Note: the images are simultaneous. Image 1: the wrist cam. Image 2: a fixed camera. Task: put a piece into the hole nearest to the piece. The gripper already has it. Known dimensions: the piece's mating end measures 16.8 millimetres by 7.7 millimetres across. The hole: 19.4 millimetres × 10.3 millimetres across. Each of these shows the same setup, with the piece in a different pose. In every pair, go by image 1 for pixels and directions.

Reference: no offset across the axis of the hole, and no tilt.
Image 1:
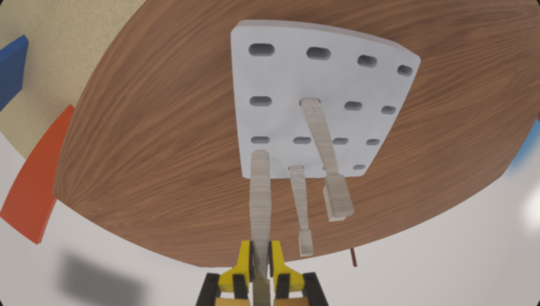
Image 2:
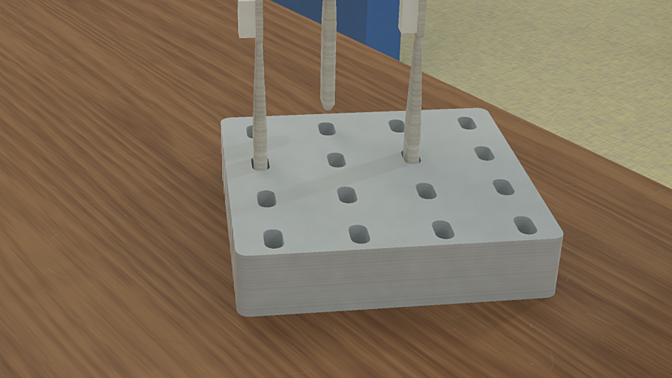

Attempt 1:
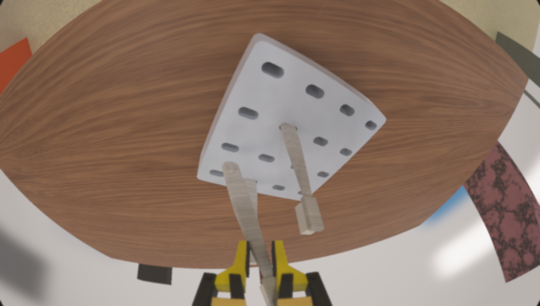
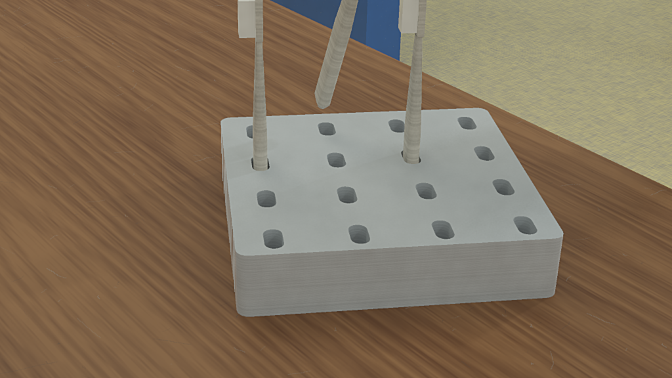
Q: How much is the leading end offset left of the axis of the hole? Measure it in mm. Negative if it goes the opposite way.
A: +0.2
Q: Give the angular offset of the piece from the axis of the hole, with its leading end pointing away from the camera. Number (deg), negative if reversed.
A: +8
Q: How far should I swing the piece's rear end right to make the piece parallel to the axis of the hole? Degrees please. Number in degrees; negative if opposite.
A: -13
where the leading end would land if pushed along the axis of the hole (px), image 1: [229, 150]
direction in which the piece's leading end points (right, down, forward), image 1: [-0.35, -0.60, 0.72]

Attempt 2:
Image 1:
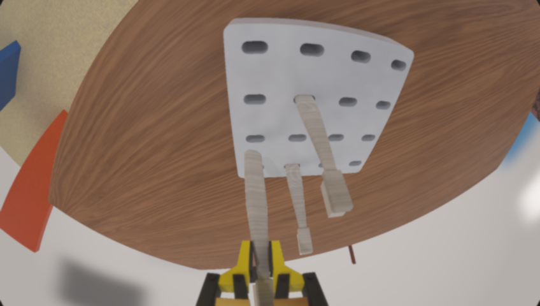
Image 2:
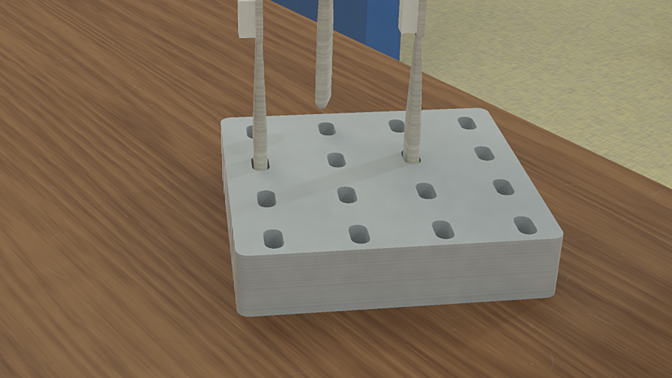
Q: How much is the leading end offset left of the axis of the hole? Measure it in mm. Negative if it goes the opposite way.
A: +3.0
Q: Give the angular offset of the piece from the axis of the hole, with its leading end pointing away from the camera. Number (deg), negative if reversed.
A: 0
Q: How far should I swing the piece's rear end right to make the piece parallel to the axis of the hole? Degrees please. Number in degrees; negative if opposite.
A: -2
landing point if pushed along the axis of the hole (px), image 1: [252, 140]
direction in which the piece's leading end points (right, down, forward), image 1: [-0.11, -0.73, 0.68]

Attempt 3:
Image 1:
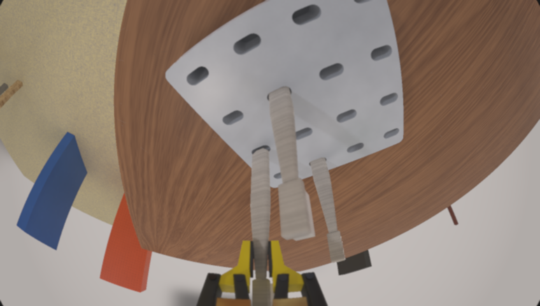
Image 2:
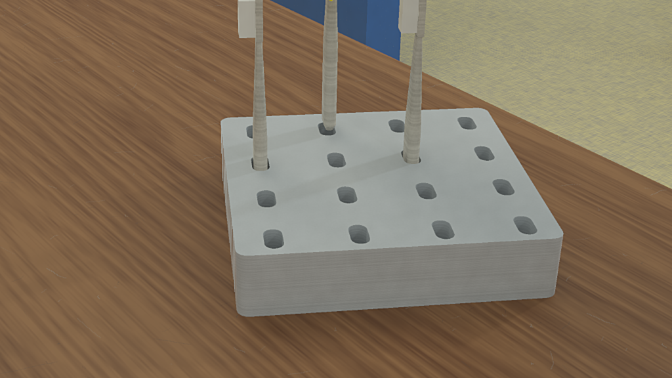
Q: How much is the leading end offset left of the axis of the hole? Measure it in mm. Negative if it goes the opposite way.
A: +0.4
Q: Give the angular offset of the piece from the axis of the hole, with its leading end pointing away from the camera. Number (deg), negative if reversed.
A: 0
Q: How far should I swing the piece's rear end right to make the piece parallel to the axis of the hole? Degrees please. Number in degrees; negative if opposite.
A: 0
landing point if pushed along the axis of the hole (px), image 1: [260, 149]
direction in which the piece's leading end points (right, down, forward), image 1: [-0.03, -0.73, 0.68]

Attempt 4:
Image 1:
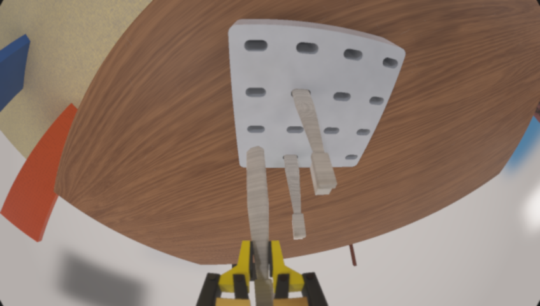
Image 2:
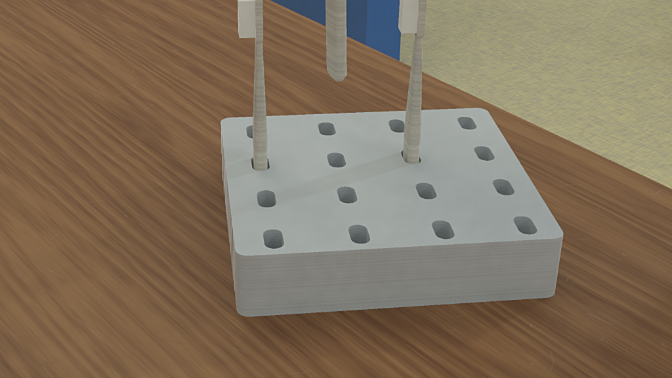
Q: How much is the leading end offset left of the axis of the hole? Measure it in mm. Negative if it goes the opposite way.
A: +0.3
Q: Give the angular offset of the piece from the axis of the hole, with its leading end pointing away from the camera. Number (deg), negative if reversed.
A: -2
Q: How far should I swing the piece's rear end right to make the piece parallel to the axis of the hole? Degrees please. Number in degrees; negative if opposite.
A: -3
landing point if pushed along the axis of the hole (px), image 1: [255, 125]
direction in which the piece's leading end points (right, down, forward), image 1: [-0.08, -0.76, 0.64]
